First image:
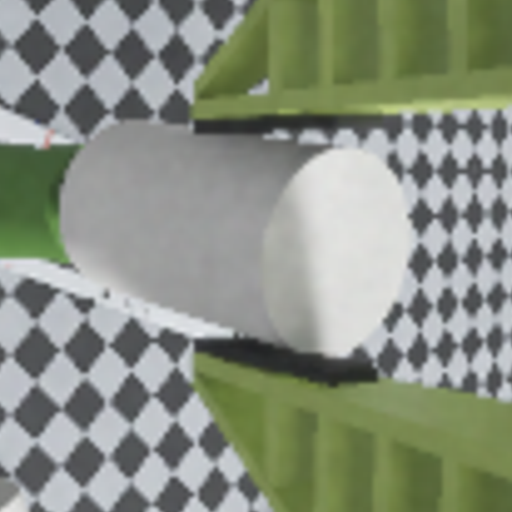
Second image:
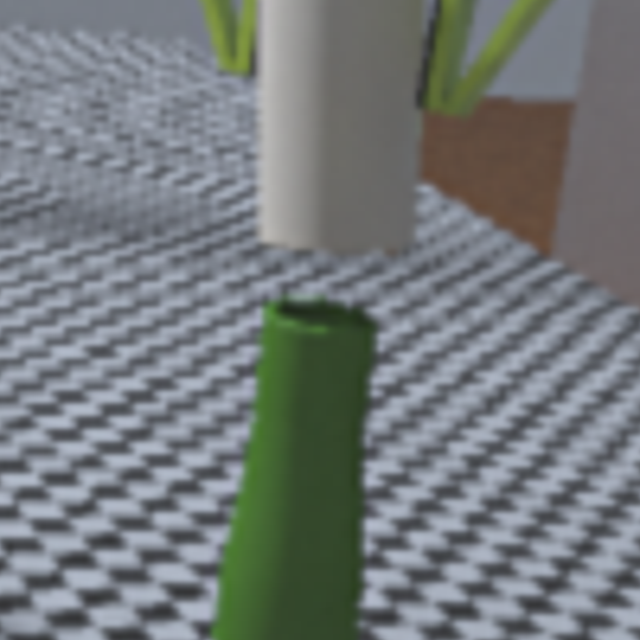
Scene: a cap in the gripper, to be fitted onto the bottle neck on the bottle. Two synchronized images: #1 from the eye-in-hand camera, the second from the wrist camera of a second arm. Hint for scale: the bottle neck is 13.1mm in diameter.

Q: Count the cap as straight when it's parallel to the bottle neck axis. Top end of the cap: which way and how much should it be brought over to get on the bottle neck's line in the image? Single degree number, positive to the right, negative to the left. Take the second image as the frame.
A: 5°
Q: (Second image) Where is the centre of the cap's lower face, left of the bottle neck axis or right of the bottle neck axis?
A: right
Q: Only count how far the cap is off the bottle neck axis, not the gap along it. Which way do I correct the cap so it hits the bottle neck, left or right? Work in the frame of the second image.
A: left
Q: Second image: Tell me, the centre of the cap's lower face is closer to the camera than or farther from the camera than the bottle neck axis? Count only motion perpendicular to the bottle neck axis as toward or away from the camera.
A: farther
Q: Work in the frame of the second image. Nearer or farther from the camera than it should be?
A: farther
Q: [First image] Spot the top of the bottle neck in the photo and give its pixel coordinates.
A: (98, 205)
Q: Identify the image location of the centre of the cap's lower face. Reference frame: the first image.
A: (130, 205)
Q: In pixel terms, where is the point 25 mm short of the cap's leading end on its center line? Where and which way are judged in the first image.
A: (302, 245)
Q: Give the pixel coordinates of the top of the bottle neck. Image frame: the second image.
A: (321, 313)
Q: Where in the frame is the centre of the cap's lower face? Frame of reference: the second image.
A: (337, 241)
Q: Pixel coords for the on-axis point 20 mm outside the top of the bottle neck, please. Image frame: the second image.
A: (341, 133)
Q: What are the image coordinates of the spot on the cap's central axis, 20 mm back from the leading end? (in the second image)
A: (341, 53)
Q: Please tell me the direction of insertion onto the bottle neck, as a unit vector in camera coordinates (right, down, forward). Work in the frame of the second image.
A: [-0.12, 0.90, 0.41]
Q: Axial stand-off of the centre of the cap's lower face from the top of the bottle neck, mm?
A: 8.0 mm
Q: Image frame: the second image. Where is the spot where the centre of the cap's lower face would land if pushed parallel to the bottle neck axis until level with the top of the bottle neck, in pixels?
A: (329, 310)
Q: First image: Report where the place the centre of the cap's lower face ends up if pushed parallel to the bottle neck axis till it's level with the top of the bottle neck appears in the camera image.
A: (84, 203)
